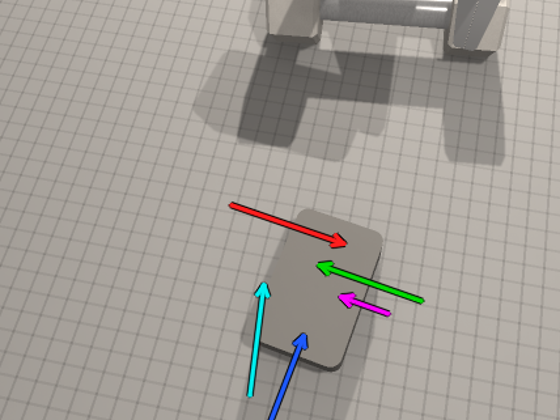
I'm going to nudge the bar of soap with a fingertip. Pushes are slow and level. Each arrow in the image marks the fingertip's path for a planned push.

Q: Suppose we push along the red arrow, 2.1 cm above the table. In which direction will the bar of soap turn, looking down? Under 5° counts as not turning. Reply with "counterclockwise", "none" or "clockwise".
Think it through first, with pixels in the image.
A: The push goes from [231, 205] to [343, 243].
In the image, it goes mostly right.
The center of mass is at [319, 288].
The push's line passes above the center of mass.
Pushing right, above the center of mass, turns it clockwise.
Answer: clockwise
